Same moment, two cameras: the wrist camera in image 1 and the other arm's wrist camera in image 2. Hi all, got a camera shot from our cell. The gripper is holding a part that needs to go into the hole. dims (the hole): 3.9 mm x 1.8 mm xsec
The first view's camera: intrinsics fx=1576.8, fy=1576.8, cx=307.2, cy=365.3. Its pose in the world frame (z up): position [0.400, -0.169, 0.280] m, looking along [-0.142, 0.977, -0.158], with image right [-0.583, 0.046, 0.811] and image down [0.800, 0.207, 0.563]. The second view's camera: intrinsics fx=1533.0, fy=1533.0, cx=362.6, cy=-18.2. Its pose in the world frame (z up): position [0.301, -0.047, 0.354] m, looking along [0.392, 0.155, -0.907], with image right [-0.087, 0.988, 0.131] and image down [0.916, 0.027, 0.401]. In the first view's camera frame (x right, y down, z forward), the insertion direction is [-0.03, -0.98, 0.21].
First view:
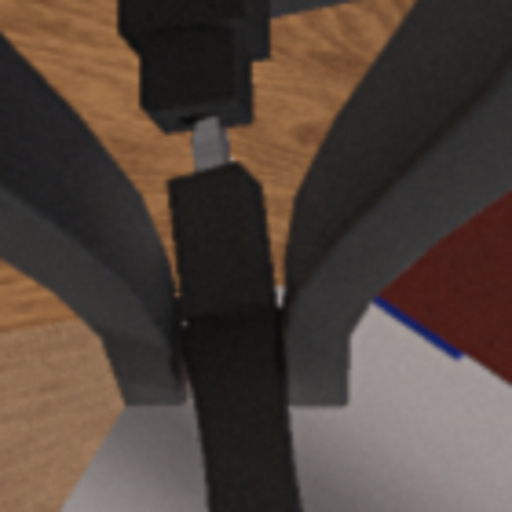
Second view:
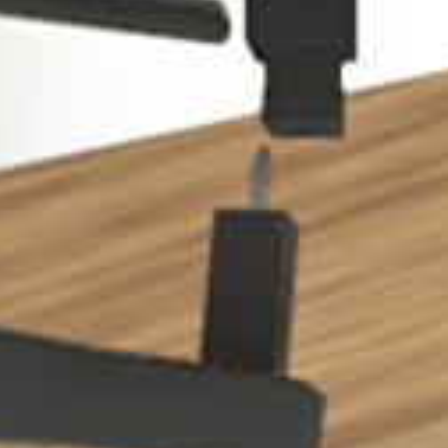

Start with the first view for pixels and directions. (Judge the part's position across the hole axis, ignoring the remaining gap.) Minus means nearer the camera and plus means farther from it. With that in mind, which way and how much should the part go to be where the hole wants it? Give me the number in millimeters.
+3.8 mm
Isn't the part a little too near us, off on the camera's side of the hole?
Yes
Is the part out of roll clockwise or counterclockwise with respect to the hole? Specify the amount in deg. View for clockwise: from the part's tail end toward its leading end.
6° counterclockwise
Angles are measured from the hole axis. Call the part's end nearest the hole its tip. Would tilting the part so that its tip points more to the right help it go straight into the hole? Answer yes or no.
yes
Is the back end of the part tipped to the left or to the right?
right
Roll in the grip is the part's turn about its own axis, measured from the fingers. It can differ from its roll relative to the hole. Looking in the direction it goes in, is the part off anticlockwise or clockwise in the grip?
anticlockwise
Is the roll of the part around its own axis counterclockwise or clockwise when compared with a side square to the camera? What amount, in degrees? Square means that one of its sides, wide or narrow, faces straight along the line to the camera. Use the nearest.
Unclear from this view: somewhere between 12° clockwise and 32° counterclockwise. I'd look again from closer, or from another side.
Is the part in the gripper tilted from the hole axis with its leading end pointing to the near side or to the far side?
Far side
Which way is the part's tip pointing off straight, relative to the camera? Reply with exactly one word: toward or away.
away
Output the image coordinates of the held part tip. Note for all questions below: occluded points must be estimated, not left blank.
(207, 121)
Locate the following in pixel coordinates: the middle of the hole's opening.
(197, 119)
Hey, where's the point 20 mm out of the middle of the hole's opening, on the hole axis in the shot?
(200, 327)
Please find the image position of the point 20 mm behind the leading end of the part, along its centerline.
(232, 327)
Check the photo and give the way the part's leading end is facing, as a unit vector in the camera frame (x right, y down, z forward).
[-0.13, -0.94, 0.30]
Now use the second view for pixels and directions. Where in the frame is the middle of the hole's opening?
(304, 132)
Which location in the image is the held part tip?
(264, 148)
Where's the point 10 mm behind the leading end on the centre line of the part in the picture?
(253, 263)
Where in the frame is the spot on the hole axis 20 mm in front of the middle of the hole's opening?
(304, 364)
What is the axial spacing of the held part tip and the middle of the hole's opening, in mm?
1.7
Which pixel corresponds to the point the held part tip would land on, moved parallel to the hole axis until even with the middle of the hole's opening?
(264, 129)
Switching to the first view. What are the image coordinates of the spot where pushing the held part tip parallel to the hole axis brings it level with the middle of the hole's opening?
(207, 103)
